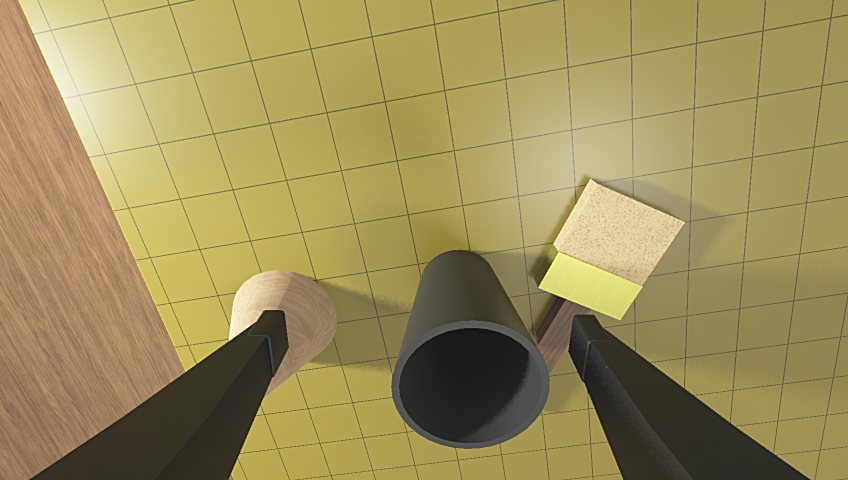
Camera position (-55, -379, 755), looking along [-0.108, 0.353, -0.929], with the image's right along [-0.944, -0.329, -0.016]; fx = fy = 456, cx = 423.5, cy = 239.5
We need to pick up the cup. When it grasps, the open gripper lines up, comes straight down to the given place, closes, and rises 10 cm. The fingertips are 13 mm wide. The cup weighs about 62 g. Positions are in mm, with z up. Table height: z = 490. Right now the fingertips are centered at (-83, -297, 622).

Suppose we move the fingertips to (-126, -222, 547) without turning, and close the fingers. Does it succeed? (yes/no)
no
